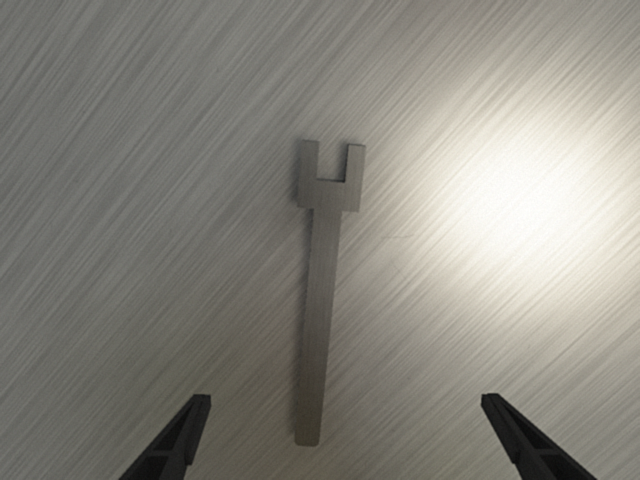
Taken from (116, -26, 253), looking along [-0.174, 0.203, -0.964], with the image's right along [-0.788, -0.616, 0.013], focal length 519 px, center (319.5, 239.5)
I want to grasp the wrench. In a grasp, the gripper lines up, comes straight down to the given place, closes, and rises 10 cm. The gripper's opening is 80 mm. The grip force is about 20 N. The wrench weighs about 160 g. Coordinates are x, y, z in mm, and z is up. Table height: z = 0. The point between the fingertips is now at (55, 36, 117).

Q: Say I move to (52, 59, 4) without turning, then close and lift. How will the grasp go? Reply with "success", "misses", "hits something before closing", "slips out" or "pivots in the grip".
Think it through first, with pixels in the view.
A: Open fingertips: (234, 310) and (389, 310)
Their height above the table: 4 mm
Way in: clear.
The fingers overlap it by 4 mm from their tips.
Width at the pads: 13 mm
Once gripped, the pads press on it about 5° from head-on.
Weight: about 160 g
Center of mass: (320, 290), 11 mm horizontally from the middle of where it's gripped
The pads can hold that.
Answer: success

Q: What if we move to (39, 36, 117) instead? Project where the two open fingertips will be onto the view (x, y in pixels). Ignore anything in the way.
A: (257, 429) and (521, 428)

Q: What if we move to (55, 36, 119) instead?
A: (211, 402) and (484, 401)

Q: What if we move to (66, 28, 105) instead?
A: (206, 340) and (462, 340)

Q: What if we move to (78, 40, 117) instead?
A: (141, 366) and (416, 365)
